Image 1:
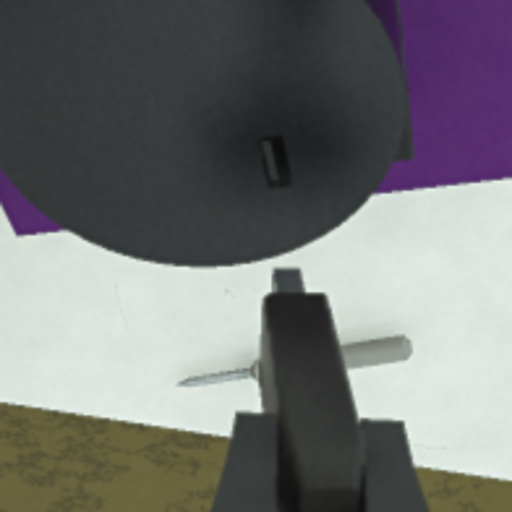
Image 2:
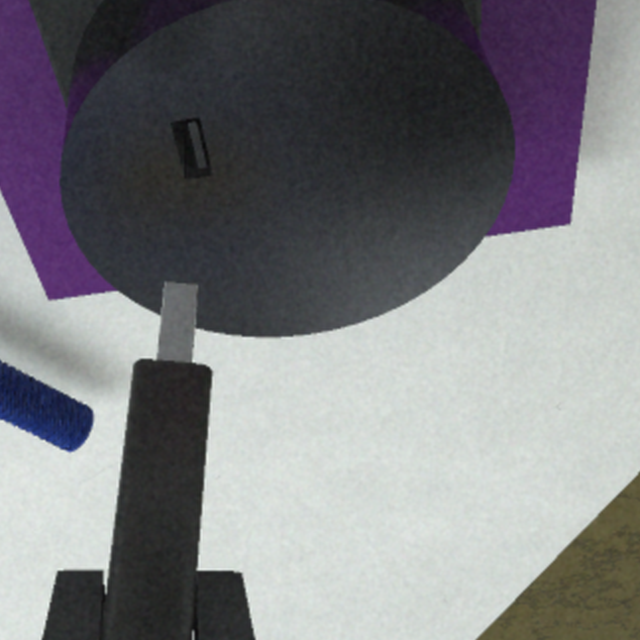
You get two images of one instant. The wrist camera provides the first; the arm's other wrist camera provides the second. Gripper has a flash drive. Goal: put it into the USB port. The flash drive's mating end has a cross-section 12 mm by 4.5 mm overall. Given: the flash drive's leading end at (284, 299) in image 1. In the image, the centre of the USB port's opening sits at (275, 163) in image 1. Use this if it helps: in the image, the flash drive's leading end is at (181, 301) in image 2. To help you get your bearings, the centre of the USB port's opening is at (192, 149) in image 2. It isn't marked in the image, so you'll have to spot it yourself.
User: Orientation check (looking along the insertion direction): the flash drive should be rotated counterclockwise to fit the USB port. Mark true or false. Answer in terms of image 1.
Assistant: True
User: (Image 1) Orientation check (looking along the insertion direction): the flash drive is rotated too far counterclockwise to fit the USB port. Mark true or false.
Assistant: False
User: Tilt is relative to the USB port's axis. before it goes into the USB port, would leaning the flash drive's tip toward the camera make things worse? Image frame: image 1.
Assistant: no
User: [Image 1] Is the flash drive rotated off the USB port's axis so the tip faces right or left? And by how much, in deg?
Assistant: 6 degrees left
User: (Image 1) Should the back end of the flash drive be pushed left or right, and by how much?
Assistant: Left, 6°
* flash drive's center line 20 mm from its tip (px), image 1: (297, 369)
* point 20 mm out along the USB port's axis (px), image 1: (272, 241)
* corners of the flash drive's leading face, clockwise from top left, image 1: (272, 266), (300, 266), (296, 330), (269, 330)
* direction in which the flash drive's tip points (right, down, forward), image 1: [-0.04, -0.53, 0.85]
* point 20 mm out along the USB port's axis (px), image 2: (195, 234)
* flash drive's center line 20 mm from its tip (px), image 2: (167, 443)
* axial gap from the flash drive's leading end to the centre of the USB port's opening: 33 mm
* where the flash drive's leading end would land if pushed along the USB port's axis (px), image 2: (178, 149)
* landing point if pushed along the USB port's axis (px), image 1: (287, 163)
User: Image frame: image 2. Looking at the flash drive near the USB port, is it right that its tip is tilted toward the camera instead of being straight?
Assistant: Yes
